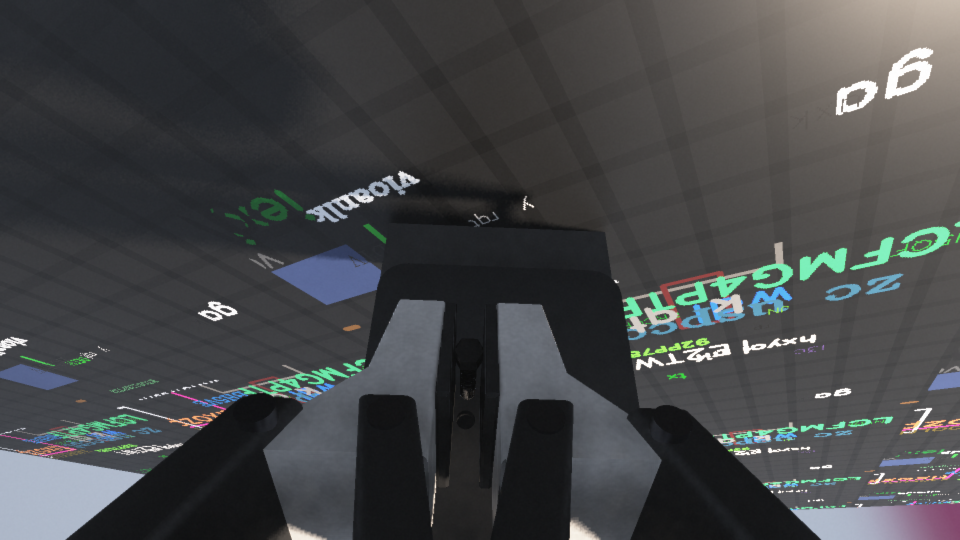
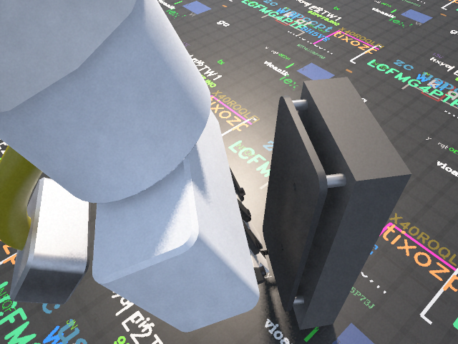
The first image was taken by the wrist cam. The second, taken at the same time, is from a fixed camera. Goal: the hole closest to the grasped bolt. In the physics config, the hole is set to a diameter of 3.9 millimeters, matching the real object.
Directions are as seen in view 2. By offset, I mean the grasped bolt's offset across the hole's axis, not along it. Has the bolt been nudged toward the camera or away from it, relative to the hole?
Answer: Away from it
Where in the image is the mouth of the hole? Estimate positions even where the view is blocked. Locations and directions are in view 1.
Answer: (465,419)
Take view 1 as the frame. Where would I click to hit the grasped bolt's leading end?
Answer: (467,392)
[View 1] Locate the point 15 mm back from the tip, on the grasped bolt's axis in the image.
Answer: (468,361)
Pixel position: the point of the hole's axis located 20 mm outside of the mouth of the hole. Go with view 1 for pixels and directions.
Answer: (466,386)
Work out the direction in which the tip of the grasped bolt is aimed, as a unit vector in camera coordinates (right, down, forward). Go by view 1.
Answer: [-0.05, 0.57, 0.82]
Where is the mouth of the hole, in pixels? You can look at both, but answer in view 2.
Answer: (282,247)
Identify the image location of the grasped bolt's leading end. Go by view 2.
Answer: (268,252)
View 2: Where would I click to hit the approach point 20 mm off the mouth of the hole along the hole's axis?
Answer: (246,252)
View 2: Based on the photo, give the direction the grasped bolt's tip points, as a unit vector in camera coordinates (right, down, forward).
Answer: [0.98, -0.14, 0.10]
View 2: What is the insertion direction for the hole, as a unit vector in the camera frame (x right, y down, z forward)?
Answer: [0.99, -0.12, 0.13]
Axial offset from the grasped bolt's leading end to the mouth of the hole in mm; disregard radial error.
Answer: 7.2 mm
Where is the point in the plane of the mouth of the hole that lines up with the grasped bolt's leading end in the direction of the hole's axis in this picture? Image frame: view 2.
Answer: (281,250)
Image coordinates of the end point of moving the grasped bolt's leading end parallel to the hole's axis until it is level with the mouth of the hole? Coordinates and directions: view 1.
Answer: (467,404)
